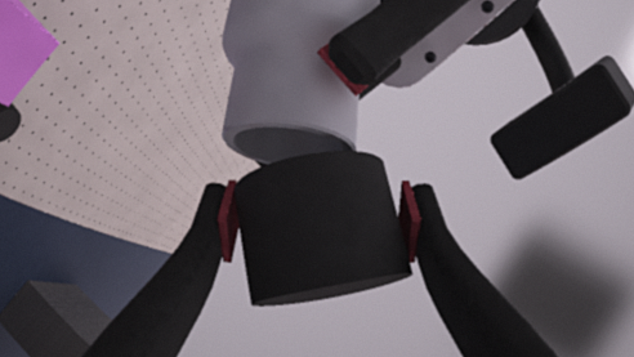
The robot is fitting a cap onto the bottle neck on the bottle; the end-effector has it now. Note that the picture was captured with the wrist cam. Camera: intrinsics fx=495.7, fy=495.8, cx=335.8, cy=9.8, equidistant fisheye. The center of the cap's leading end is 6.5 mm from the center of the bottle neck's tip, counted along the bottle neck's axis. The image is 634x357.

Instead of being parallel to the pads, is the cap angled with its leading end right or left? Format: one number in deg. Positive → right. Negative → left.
-11
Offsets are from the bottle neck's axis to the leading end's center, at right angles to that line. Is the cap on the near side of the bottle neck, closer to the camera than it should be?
No
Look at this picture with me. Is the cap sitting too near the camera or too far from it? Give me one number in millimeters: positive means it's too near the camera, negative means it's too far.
-3.0 mm
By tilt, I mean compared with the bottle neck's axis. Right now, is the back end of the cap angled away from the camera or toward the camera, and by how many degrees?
Toward the camera, 3 degrees
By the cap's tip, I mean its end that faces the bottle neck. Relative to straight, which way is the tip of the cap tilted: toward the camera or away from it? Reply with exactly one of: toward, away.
away
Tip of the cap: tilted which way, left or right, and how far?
15° to the left
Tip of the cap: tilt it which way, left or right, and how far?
15° to the right
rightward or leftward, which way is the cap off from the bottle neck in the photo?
rightward
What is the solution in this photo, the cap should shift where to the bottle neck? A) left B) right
A
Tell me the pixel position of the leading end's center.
(309, 179)
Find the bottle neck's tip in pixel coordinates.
(288, 148)
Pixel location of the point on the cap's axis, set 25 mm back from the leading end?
(329, 279)
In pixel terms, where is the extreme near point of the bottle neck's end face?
(289, 124)
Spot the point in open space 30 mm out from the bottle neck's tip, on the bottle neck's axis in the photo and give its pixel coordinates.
(274, 270)
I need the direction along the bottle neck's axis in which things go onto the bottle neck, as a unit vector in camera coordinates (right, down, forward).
[0.07, -0.81, 0.59]
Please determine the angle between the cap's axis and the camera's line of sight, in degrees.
72°
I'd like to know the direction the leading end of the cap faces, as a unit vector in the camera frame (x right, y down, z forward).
[-0.20, -0.78, 0.59]
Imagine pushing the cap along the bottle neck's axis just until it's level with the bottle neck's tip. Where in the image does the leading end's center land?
(312, 155)
